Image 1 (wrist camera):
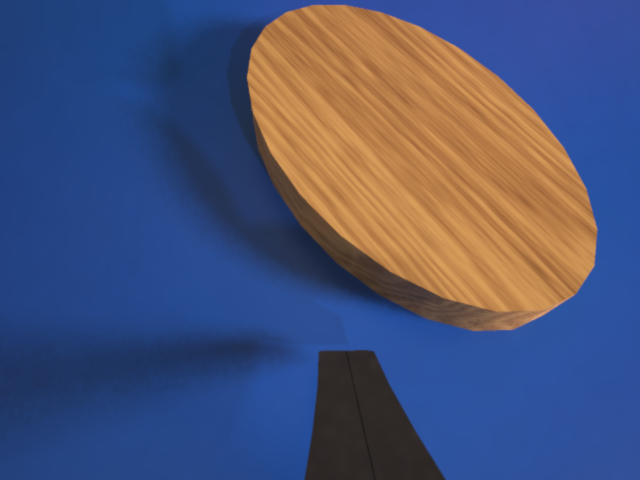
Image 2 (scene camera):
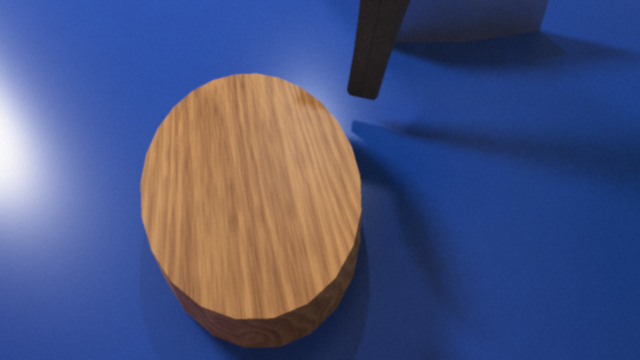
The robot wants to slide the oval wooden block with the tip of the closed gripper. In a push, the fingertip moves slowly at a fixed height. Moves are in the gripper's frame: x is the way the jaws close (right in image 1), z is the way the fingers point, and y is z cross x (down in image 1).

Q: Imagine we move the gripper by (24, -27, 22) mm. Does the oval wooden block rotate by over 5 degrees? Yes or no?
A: Yes
